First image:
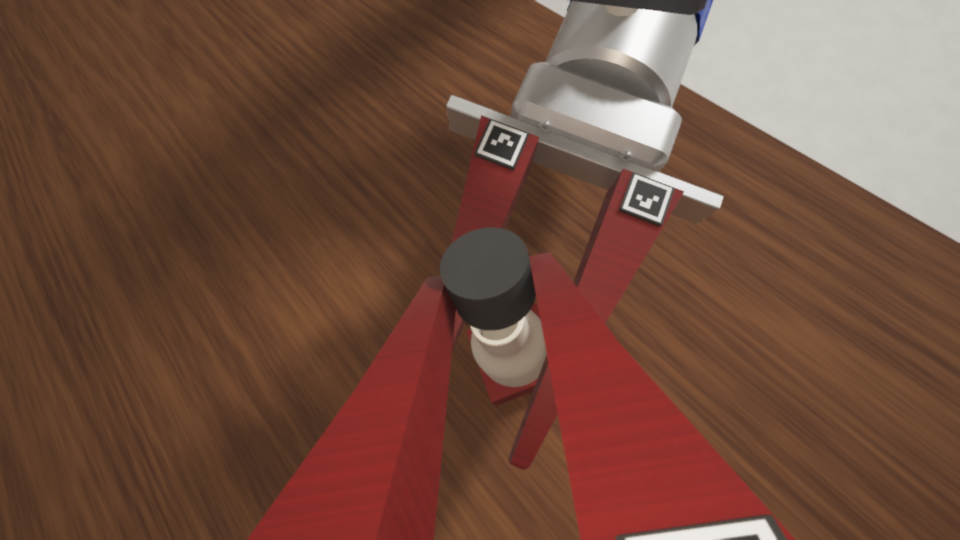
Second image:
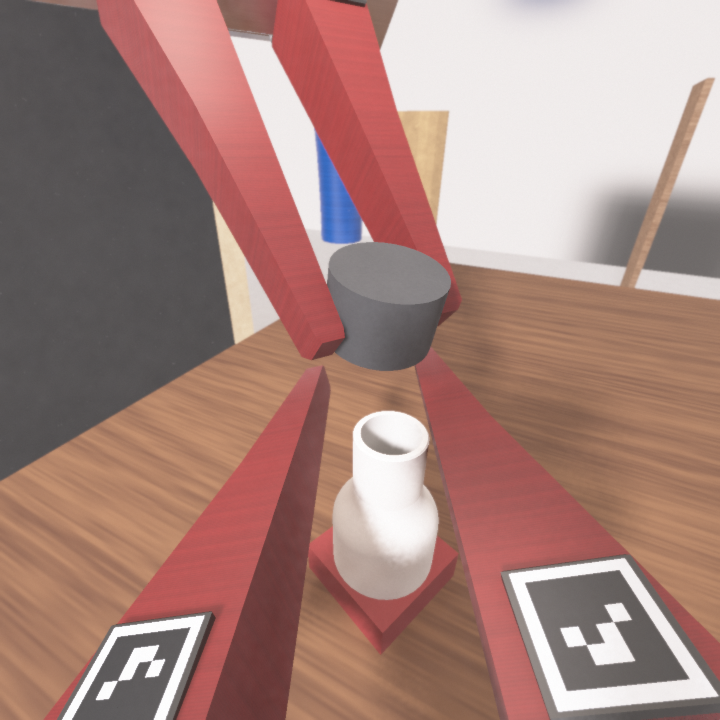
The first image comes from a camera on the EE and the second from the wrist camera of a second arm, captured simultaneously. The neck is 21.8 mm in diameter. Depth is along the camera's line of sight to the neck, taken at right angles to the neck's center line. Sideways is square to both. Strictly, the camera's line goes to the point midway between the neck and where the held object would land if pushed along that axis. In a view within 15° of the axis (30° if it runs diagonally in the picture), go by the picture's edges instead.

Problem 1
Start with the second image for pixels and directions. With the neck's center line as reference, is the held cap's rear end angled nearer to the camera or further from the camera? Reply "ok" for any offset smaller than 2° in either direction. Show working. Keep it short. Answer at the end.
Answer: If it were straight, the held cap would be seen about 64° from end-on
It's seen about 53° from end-on
Its rear end leans 64 - 53 = 11° nearer to the camera, so its bottom points further from the camera
So: nearer
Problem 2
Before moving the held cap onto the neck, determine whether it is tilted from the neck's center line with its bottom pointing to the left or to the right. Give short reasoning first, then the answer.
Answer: Bottom at [376, 334]
10 mm back along its center line: [383, 300]
If it were straight, that would be at [378, 296]
The difference has a component of 5.7 px to the right
At about 4.31 px/mm, that's 5.7 / 4.31 = 1.3 mm
Its rear end leans asin(1.3 / 10) = 7° that way, so its bottom points to the left
So: left
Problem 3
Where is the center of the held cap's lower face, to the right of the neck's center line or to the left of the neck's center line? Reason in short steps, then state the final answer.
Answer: Bottom at [376, 334], neck at [391, 433]
Gap along the axis ≈ 31.2 mm
Pushed straight on, it lands at [372, 432]
Its miss has a component of 18.8 px to the left
Scale that way ≈ 3.49 px/mm
Offset = 18.8 / 3.49 = 5.4 mm
So: left
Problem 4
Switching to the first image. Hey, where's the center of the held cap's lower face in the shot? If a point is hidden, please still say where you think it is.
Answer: [495, 295]
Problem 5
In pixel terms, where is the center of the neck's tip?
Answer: [496, 318]
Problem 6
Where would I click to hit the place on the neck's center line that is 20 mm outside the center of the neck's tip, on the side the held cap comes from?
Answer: [486, 300]
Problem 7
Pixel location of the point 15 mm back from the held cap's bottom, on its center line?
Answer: [485, 267]
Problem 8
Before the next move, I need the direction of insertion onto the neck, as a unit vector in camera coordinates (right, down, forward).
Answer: [0.20, 0.39, 0.90]
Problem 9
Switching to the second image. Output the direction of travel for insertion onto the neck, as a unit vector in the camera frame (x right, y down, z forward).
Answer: [-0.02, 0.87, 0.49]
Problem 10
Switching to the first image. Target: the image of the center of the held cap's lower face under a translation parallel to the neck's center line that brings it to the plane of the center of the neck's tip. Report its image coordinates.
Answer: [508, 323]
